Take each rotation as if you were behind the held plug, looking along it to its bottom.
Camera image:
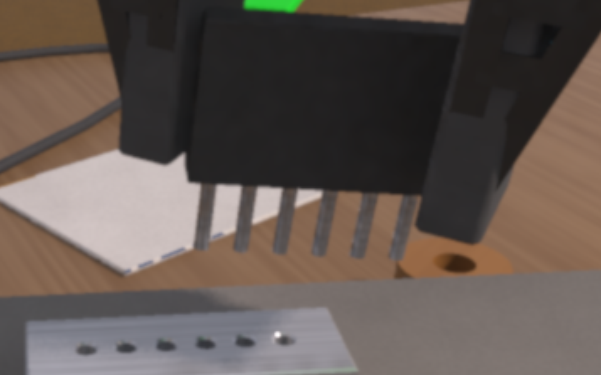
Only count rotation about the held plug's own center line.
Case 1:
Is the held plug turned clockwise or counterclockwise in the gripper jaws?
Counterclockwise
